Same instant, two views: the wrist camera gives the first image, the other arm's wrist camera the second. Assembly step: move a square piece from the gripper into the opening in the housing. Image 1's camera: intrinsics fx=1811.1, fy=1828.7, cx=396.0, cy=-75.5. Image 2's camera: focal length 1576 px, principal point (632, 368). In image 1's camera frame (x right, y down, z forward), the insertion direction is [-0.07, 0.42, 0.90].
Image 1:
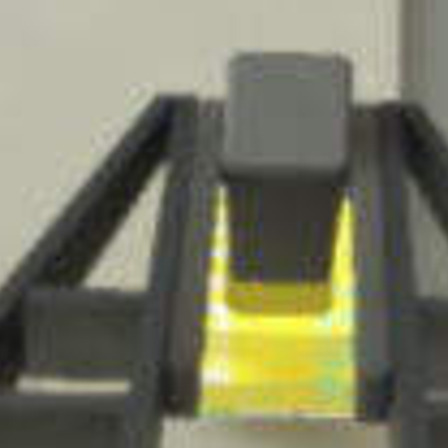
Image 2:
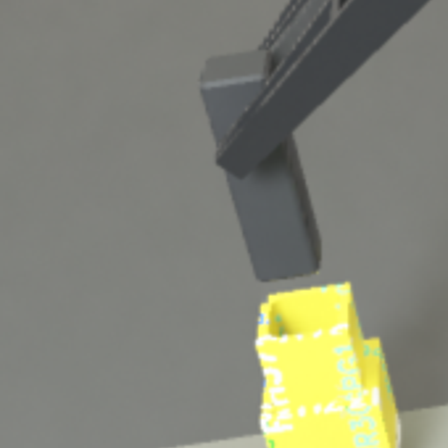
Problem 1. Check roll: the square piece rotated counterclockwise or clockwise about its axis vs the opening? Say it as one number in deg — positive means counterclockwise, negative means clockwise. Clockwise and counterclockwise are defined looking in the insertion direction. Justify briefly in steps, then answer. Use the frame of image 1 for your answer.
Across its tip, its midline runs from (235, 231) to (328, 234)
Matched to the opening, that would run from (235, 231) to (328, 234)
So it's rolled about 0°
Answer: 0
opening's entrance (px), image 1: (280, 259)
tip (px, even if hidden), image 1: (281, 233)
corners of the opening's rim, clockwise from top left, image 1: (226, 201), (339, 204), (337, 319), (220, 315)
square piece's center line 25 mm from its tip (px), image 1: (288, 130)
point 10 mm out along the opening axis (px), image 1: (282, 227)
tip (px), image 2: (290, 263)
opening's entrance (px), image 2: (304, 313)
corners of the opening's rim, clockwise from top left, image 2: (270, 299), (340, 289), (338, 328), (266, 339)
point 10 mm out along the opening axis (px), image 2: (287, 252)
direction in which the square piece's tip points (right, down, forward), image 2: [0.11, 0.80, 0.58]
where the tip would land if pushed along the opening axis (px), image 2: (303, 313)
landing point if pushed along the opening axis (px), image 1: (281, 259)
